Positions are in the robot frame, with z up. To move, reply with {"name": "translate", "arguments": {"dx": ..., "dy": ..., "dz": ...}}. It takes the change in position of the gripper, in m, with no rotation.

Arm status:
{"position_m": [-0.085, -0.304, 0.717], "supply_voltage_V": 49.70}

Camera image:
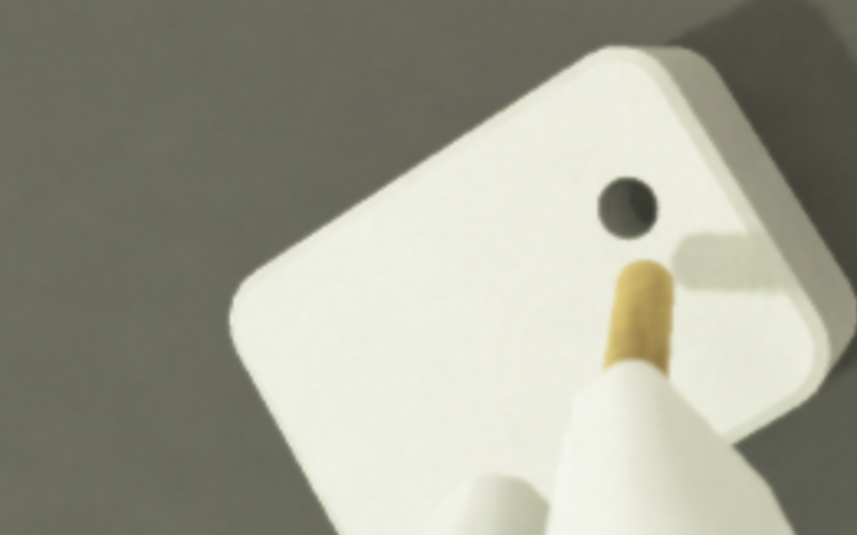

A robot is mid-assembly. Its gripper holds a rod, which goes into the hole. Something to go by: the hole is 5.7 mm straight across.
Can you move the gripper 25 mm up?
{"name": "translate", "arguments": {"dx": 0.000, "dy": 0.000, "dz": 0.025}}
